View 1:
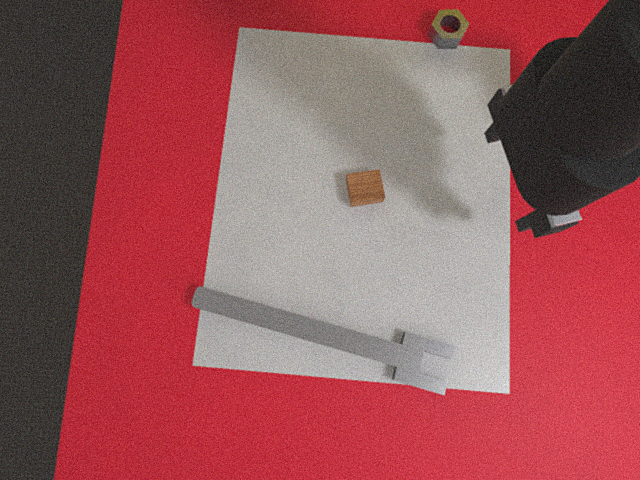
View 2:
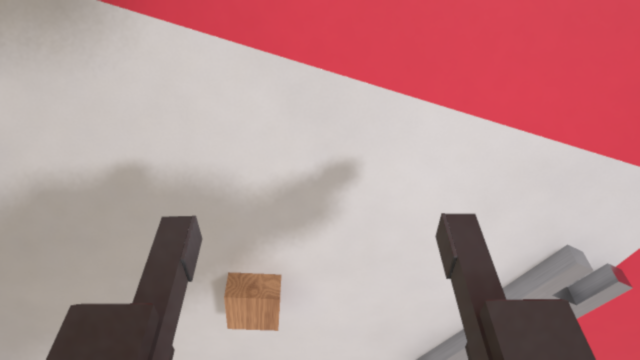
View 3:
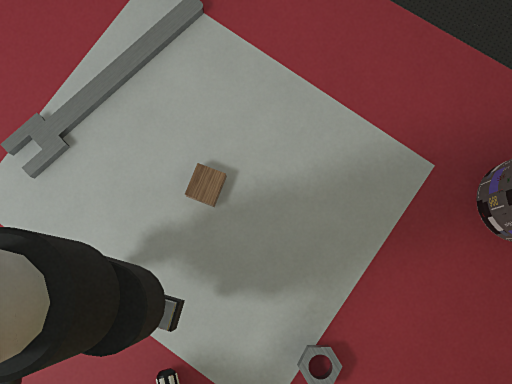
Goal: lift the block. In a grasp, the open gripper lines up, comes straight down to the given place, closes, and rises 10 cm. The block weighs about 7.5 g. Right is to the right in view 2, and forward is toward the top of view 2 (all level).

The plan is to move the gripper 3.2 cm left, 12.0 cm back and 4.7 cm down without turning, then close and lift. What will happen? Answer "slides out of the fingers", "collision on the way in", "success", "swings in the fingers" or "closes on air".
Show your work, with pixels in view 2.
Open fingertips: (197, 307) and (323, 305)
Their height above the table: 0.3 cm
Way in: clear.
The fingers overlap it by 1.2 cm from their tips.
Width at the pads: 2.7 cm
Once gripped, the pads press on it head-on.
Weight: about 7.5 g
Center of mass: (254, 302), 1.3 cm horizontally from the middle of where it's gripped
The pads can hold that.
Answer: success
